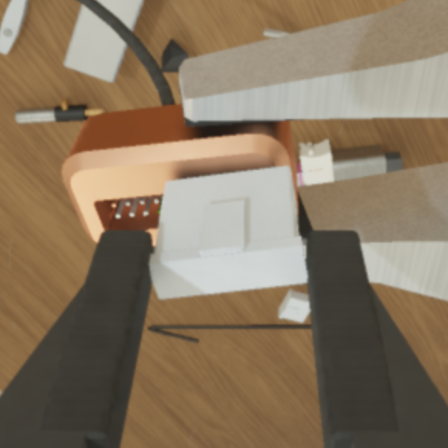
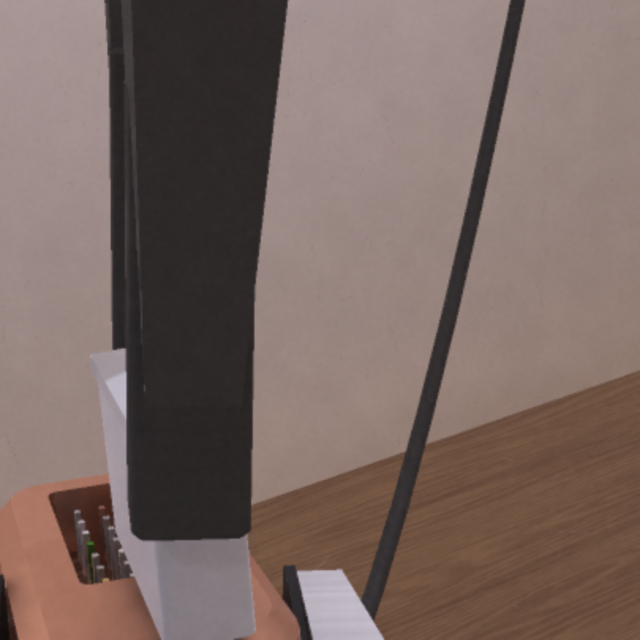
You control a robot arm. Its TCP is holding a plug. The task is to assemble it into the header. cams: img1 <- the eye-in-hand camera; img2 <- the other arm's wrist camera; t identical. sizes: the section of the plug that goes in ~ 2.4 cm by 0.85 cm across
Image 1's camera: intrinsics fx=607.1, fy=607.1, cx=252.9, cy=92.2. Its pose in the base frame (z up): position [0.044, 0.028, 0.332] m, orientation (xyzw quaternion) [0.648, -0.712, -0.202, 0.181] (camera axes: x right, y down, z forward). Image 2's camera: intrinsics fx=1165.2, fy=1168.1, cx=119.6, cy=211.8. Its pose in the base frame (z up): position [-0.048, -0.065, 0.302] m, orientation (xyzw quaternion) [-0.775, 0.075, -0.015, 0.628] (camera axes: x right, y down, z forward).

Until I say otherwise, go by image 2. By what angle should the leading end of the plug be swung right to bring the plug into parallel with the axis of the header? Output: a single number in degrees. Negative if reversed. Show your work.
Leading end at x=179, y=578
10 mm back along its center line: x=170, y=486
If it were straight, that would be at x=172, y=483
The difference has a component of 2.5 px left
At about 10.23 px/mm, that's 2.5 / 10.23 = 0.2 mm
Its back end leans asin(0.2 / 10) = 1° that way, so its leading end points right
Answer: -1
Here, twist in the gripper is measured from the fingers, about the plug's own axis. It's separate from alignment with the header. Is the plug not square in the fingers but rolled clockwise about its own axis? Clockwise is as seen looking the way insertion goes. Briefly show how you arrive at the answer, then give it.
Across its leading end, its midline runs from x=138, y=587 to x=220, y=570
Square in the fingers, that would run from x=137, y=584 to x=222, y=573
So it's rolled about 9° counterclockwise
Answer: no
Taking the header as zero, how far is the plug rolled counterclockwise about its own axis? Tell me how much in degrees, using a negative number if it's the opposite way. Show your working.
Across its leading end, its midline runs from x=138, y=587 to x=220, y=570
Matched to the header, that would run from x=138, y=587 to x=220, y=570
So it's rolled about 0°
Answer: 0
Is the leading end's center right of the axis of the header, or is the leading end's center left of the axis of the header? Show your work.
Leading end at x=179, y=578, header at x=102, y=528
Gap along the axis ≈ 0.9 mm
Pushed straight in, it lands at x=180, y=587
Its miss has a component of 72.5 px right
Scale that way ≈ 9.45 px/mm
Offset = 72.5 / 9.45 = 7.7 mm
Answer: right
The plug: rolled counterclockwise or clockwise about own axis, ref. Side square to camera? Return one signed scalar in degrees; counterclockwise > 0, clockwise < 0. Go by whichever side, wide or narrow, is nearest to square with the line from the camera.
11
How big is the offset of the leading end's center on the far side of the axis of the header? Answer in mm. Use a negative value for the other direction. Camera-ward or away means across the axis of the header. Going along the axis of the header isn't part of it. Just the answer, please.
-15.0
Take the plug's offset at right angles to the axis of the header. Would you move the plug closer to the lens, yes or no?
No
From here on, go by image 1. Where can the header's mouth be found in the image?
x=156, y=212
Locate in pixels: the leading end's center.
x=230, y=189
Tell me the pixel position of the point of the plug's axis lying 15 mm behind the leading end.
x=228, y=249
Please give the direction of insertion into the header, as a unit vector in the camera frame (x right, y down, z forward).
[0.05, -0.53, 0.85]
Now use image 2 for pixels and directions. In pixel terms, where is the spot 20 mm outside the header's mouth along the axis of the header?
x=86, y=356
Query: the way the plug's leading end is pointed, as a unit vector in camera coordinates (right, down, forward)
[0.11, 0.97, 0.23]
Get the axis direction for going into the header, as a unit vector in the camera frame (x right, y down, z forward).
[0.09, 0.98, 0.17]
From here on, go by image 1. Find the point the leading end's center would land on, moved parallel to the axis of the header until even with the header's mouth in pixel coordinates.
x=231, y=186
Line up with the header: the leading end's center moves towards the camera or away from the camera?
away
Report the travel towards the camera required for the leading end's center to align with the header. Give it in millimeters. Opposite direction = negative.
-10.2
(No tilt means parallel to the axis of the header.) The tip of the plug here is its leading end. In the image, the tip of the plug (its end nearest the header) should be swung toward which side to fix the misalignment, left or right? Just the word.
right
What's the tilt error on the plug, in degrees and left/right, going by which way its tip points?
4° left
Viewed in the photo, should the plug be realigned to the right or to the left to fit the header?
Left
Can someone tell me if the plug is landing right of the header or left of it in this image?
It's landing right of it.
